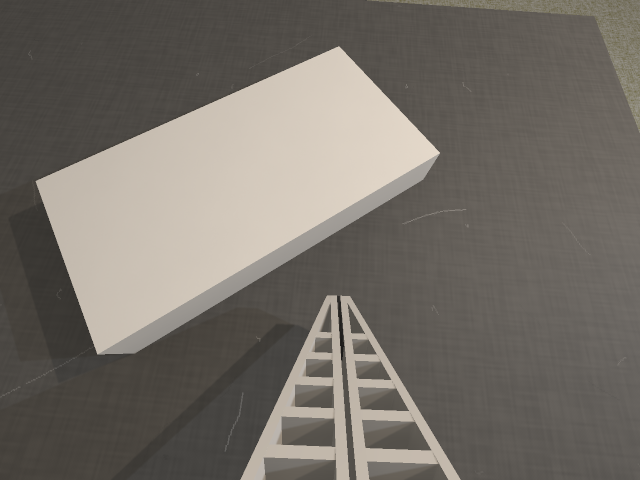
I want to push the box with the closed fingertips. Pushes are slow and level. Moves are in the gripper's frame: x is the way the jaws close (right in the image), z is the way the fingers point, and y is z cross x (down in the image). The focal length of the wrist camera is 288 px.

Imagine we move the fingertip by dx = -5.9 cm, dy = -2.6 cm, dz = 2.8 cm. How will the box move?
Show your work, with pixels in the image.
The push goes from (337, 307) to (226, 228).
In the image, it goes mostly left.
The center of mass is at (250, 180). Projected to the push's height, it's at (247, 174).
The push's line passes below the center of mass.
Pushing left, below the center of mass, turns it clockwise.
Answer: It slides, and turns clockwise by about 20° (seen from above).

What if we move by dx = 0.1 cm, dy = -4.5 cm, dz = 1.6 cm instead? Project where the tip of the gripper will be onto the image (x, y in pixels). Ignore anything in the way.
(344, 207)

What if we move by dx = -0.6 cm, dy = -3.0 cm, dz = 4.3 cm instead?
(327, 215)
